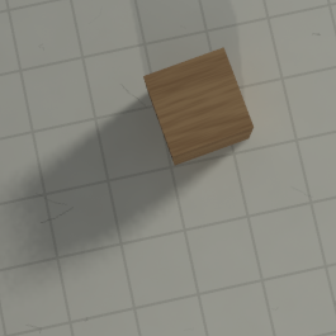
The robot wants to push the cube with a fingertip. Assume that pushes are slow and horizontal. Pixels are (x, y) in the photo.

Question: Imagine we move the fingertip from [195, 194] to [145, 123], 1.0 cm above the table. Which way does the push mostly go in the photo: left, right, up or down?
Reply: up

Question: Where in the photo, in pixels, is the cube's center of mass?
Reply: [198, 108]

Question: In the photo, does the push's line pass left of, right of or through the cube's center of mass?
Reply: Left of it

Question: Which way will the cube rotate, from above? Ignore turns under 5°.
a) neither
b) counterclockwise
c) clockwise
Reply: c
